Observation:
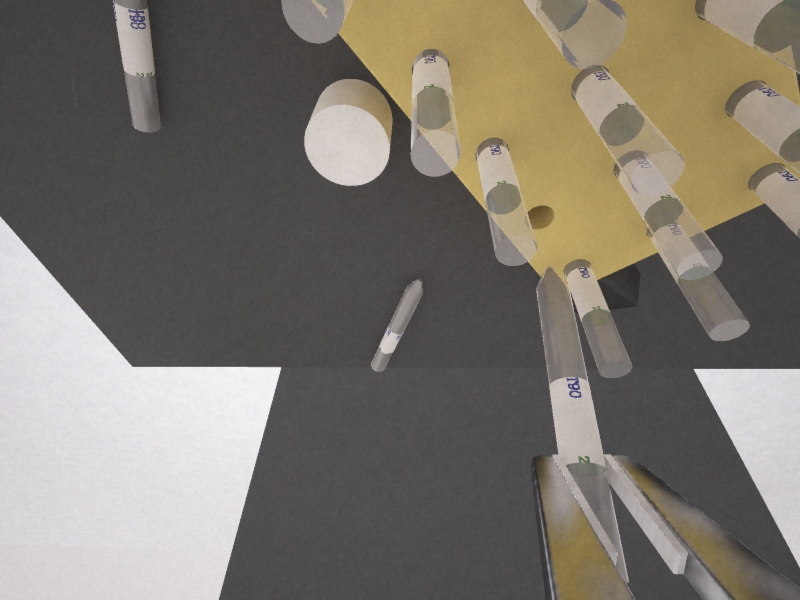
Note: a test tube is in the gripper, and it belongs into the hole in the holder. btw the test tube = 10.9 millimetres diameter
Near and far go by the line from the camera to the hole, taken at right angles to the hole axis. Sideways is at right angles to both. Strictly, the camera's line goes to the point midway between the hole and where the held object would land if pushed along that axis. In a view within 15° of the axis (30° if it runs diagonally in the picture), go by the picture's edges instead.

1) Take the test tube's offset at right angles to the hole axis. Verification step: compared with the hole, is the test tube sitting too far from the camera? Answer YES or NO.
YES
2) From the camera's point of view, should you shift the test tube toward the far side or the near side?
The near side
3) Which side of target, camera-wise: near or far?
Far.
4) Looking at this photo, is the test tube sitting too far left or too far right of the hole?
It's sitting too far left.
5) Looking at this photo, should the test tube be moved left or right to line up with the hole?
It should be moved right.
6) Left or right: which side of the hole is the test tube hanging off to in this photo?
left
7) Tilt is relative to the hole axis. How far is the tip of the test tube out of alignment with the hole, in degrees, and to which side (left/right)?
5 degrees, right
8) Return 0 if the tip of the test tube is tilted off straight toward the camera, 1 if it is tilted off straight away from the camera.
0
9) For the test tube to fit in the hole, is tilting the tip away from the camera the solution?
Yes
